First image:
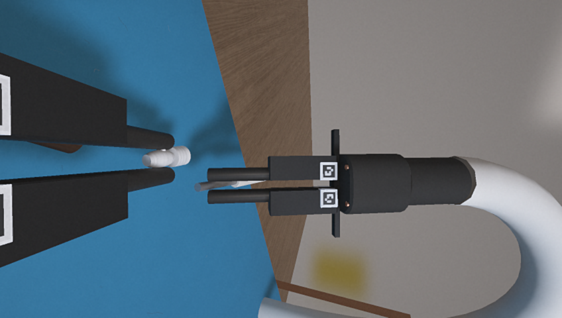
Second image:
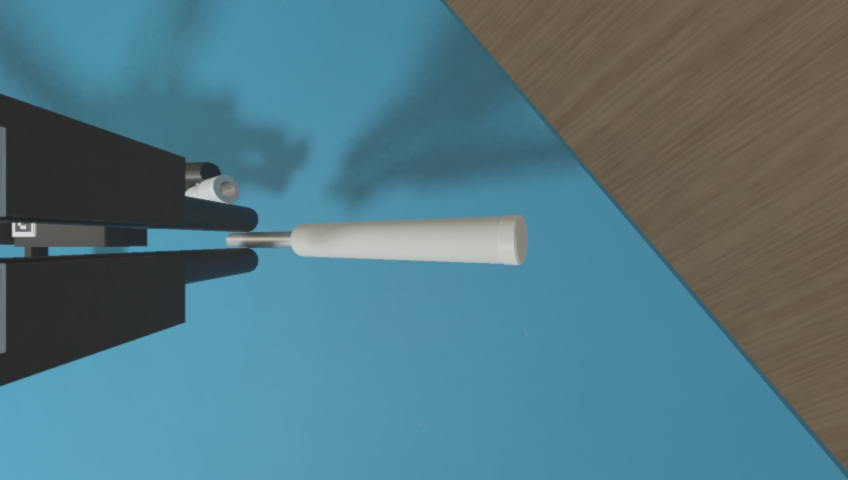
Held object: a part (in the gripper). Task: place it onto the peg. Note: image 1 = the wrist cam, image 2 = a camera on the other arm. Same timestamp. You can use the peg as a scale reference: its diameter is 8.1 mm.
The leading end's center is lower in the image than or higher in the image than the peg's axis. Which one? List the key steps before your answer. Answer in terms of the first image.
Leading end at (183, 155), peg at (197, 187)
Gap along the axis ≈ 12.6 mm
Pushed straight on, it lands at (194, 155)
Its miss has a component of 32.2 px toward the top of the picture
Scale that way ≈ 1.1 px/mm
Offset = 32.2 / 1.1 = 29.3 mm
Answer: Higher
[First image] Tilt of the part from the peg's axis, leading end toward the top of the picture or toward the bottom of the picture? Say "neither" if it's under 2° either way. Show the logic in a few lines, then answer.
Leading end at (183, 155)
30 mm back along its center line: (152, 159)
If it were straight, that would be at (149, 155)
The difference has a component of 5.0 px toward the bottom of the picture
At about 1.37 px/mm, that's 5.0 / 1.37 = 3.6 mm
Its tail end leans asin(3.6 / 30) = 7° that way, so its leading end points toward the top of the picture
Answer: Up
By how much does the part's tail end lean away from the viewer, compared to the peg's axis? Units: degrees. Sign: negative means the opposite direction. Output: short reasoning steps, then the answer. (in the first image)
If it were straight, the part would be seen about 48° from end-on
It's seen about 43° from end-on
Its tail end leans 48 - 43 = 5° toward the viewer, so its leading end points away from the viewer
Answer: -5
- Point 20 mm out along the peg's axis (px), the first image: (179, 190)
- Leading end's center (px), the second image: (227, 189)
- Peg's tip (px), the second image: (233, 239)
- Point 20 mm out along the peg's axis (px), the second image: (213, 239)
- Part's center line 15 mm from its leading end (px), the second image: (211, 193)
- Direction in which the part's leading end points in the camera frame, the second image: [0.90, -0.12, -0.42]
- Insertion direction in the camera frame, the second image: [0.86, 0.00, -0.51]
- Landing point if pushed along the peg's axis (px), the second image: (240, 187)
